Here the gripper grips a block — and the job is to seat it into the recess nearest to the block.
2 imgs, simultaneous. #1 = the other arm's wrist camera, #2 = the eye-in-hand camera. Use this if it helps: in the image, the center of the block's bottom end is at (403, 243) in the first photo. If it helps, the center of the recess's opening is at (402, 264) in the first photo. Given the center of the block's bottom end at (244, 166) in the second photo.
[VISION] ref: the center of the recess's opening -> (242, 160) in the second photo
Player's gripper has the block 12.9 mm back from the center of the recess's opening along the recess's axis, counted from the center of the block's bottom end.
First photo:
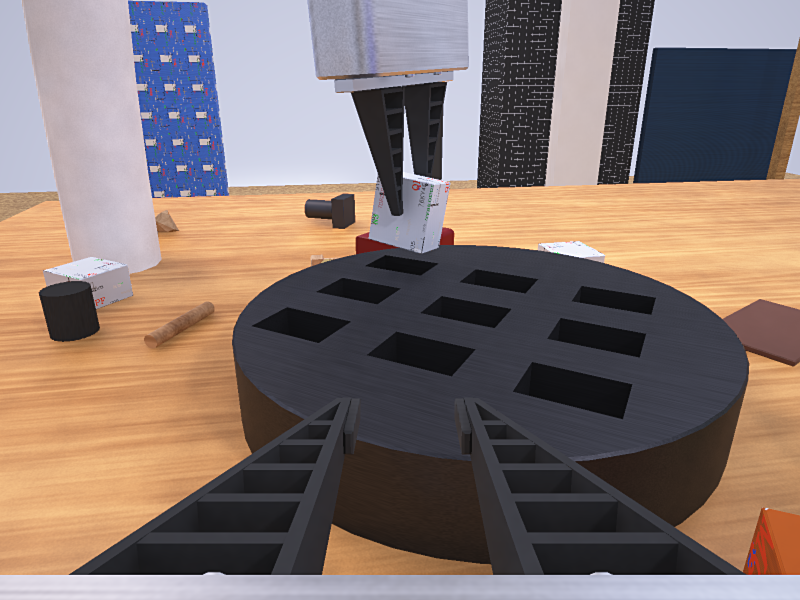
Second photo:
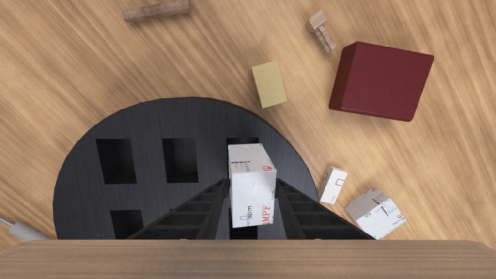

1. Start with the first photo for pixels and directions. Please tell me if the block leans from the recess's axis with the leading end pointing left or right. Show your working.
Leading end at (403, 243)
30 mm back along its center line: (411, 194)
If it were straight, that would be at (403, 193)
The difference has a component of 8.1 px right
At about 1.72 px/mm, that's 8.1 / 1.72 = 4.7 mm
Its back end leans asin(4.7 / 30) = 9° that way, so its leading end points left
Answer: Left
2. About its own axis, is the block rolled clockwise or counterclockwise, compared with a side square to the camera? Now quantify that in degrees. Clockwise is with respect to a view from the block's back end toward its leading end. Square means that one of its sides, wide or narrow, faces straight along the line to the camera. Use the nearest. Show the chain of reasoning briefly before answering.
Across its leading end, its midline runs from (378, 236) to (429, 250)
Square to the camera, that would run from (375, 239) to (432, 248)
So it's rolled about 25° clockwise
Answer: Clockwise, 25°
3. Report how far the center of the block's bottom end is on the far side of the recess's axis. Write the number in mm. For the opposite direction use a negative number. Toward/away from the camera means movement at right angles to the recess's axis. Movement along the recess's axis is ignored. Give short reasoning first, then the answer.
The first photo: leading end at (403, 243), recess at (402, 264)
The second photo: leading end at (244, 166), recess at (242, 160)
Let g be the gap along the axis, d the offset away from the first photo's camera, and s the offset to the right in the first photo
s ≈ 1.1 mm
In the first photo it looks 12.6 mm out along the axis: 0.95 g + 0.31 d = 12.6
In the second photo it looks 1.6 mm across the axis (right is positive): 0.88 d + 0.47 s = 1.6
Solving: g = 12.9 mm, d = 1.2 mm
Answer: +1.2
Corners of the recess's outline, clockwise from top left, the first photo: (364, 266), (385, 255), (439, 263), (420, 275)
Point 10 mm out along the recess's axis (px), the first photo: (402, 248)
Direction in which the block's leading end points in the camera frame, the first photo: [-0.16, 0.93, 0.32]
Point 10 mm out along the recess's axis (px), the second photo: (242, 164)
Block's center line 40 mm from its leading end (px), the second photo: (253, 200)
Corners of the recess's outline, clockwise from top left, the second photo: (226, 137), (258, 137), (258, 181), (227, 182)
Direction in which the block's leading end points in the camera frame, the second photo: [-0.15, -0.36, 0.92]
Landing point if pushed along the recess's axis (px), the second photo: (244, 160)
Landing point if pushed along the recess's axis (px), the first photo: (403, 264)
